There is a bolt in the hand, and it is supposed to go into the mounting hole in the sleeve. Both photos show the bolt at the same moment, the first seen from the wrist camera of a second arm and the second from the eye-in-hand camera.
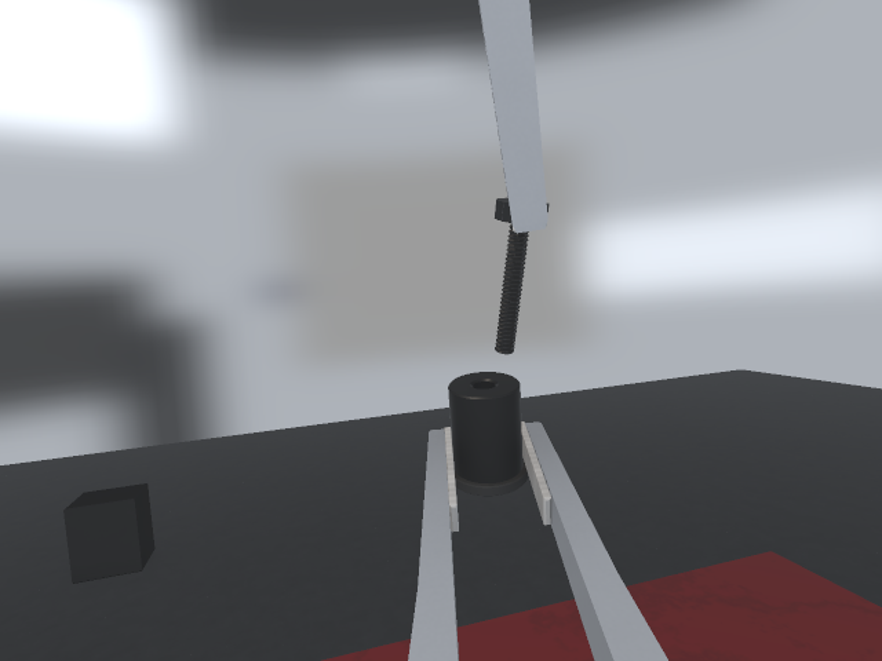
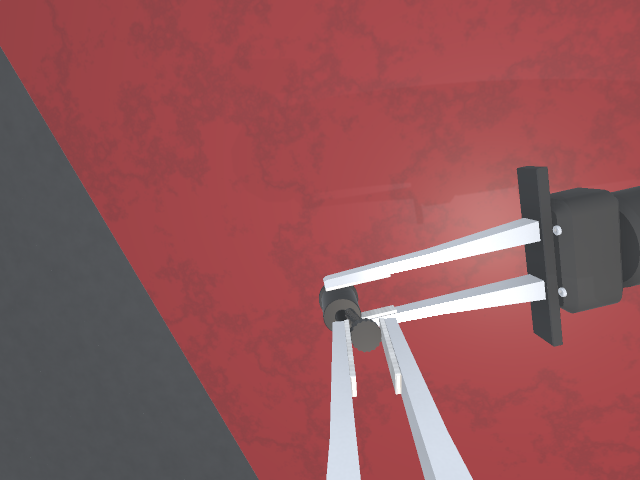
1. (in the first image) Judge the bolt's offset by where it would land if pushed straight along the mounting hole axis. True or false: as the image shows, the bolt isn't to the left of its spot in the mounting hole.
True
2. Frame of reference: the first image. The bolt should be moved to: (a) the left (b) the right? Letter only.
a
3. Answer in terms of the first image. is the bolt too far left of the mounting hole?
no
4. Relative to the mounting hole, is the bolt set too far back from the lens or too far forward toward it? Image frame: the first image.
Too far forward toward the lens, 3.2 mm.
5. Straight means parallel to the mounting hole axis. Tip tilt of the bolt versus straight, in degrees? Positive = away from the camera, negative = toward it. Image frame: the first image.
+5°
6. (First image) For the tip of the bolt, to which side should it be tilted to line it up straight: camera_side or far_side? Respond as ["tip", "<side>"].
["tip", "camera_side"]
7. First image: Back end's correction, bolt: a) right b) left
b
